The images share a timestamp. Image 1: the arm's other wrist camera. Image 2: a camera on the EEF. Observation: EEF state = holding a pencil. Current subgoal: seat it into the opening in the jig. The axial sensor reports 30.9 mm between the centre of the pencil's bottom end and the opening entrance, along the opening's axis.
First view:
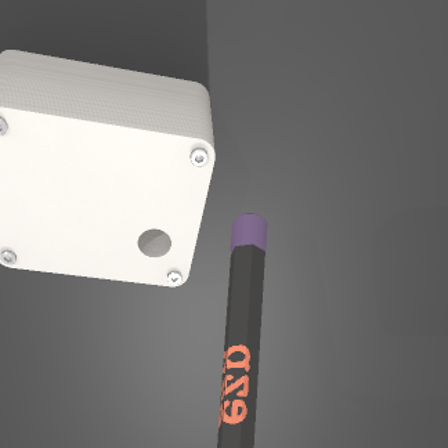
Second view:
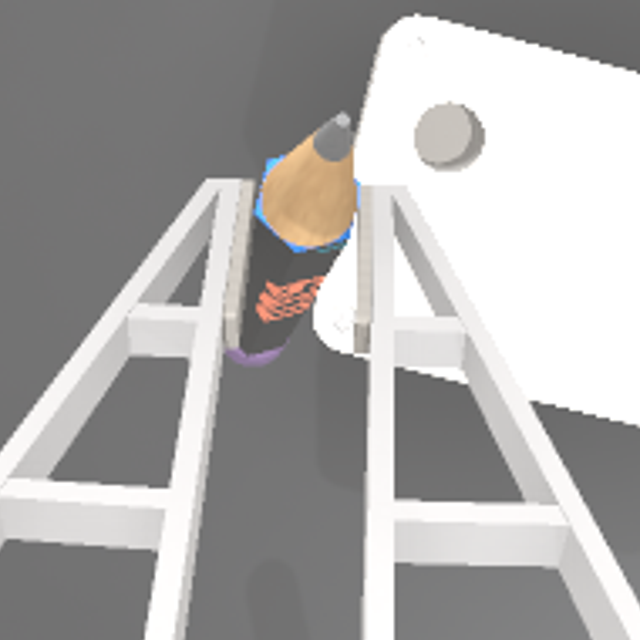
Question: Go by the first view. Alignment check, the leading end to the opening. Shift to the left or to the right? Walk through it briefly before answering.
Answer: Leading end at (249, 221), opening at (154, 243)
Gap along the axis ≈ 30.9 mm
Pushed straight in, it lands at (241, 163)
Its miss has a component of 91.9 px to the right
Scale that way ≈ 2.81 px/mm
Offset = 91.9 / 2.81 = 32.7 mm
=> left
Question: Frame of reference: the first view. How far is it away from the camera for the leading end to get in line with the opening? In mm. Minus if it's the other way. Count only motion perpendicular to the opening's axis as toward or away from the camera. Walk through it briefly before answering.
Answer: Leading end at (249, 221), opening at (154, 243)
Gap along the axis ≈ 30.9 mm
Pushed straight in, it lands at (241, 163)
Its miss has a component of 72.3 px nearer to the camera
Scale that way ≈ 2.51 px/mm
Offset = 72.3 / 2.51 = 28.8 mm
=> 28.8
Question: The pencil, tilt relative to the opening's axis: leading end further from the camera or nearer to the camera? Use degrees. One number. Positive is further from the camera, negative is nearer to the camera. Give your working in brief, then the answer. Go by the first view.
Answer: If it were straight, the pencil would be seen about 37° from end-on
It's seen about 57° from end-on
Its rear end leans 57 - 37 = 20° further from the camera, so its leading end points nearer to the camera
=> -20
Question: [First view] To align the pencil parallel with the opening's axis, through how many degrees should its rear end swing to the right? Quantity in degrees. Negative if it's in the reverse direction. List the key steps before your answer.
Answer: Leading end at (249, 221)
50 mm back along its center line: (239, 376)
If it were straight, that would be at (266, 341)
The difference has a component of 24.2 px to the left
At about 3.63 px/mm, that's 24.2 / 3.63 = 6.7 mm
Its rear end leans asin(6.7 / 50) = 8° that way, so its leading end points to the right
=> 8
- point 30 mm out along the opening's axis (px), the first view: (154, 299)
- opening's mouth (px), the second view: (449, 137)
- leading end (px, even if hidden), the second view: (252, 332)
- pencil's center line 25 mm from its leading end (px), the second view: (264, 304)
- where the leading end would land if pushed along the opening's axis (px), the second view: (264, 298)
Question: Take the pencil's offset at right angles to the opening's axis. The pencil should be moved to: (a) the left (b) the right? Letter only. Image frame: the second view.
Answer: b
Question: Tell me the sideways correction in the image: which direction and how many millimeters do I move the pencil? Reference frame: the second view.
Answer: Right, 32.6 mm
